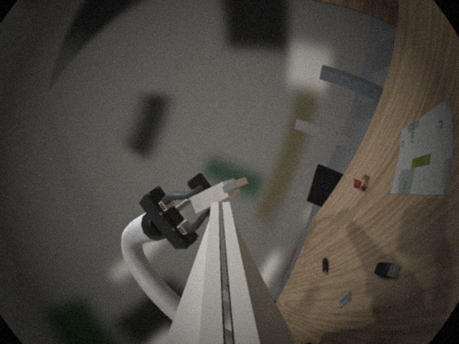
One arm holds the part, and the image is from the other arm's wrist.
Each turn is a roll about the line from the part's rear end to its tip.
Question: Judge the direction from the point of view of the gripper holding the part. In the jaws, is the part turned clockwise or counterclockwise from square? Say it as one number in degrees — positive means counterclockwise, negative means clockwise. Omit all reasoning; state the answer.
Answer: 19
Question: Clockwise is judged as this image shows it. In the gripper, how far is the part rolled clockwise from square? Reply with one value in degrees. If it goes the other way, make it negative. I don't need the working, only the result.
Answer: 19
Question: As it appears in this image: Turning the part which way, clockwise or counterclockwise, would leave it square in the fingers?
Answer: counterclockwise
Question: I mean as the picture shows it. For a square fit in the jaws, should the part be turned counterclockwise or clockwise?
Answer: counterclockwise
